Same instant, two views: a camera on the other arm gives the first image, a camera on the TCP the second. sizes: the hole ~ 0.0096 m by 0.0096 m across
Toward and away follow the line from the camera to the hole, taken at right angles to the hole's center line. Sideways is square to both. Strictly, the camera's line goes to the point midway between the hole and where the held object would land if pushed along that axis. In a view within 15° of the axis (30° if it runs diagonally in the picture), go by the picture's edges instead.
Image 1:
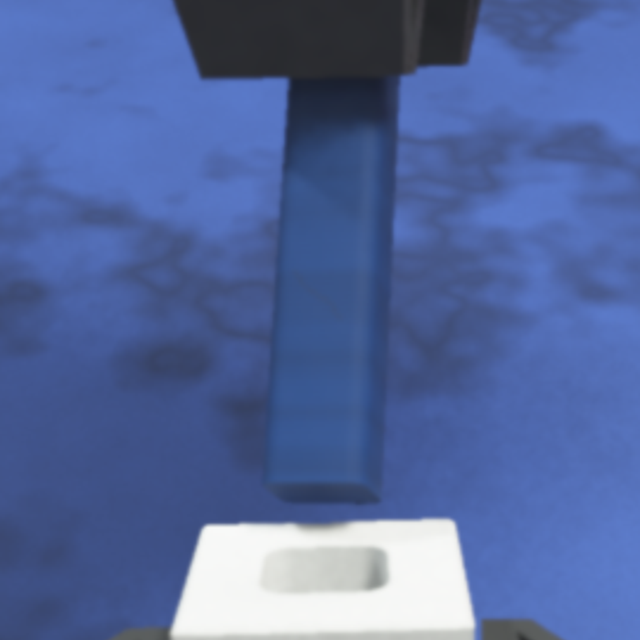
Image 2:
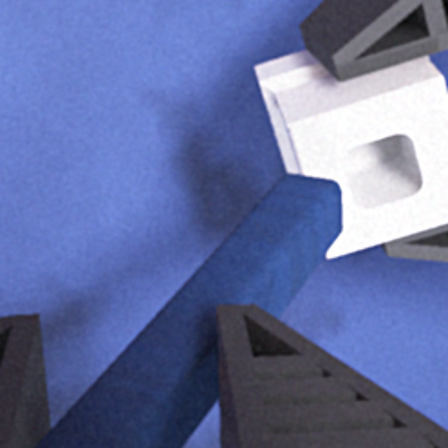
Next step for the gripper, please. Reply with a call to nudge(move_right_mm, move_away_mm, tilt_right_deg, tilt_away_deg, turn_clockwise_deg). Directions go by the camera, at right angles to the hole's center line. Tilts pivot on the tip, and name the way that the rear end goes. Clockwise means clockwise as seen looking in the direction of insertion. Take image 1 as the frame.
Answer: nudge(0.0, -10.2, -5, -30, -13)
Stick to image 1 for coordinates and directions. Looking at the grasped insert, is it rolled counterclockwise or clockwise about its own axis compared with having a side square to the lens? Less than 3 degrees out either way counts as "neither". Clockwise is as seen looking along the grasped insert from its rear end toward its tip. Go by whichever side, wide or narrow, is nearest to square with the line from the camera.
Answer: Clockwise
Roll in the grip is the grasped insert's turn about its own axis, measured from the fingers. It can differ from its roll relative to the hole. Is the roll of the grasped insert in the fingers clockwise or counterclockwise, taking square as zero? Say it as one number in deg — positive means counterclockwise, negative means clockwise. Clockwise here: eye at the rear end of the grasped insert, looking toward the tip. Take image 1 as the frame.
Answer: 5
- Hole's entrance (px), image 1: [325, 568]
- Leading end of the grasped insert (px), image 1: [322, 493]
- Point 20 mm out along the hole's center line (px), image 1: [315, 303]
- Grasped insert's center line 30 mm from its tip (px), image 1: [341, 151]
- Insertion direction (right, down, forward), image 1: [0.03, 0.95, 0.30]
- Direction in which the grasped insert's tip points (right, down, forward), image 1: [-0.05, 0.97, -0.23]
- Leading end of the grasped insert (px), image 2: [312, 204]
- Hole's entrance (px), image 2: [383, 171]
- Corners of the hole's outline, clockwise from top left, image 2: [338, 150], [411, 128], [427, 192], [356, 213]
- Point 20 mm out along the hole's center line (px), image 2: [421, 241]
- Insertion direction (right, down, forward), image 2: [-0.02, -0.40, 0.92]
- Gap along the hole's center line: 2.5 mm
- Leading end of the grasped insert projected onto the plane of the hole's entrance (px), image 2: [309, 197]
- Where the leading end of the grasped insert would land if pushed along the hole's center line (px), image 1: [323, 522]
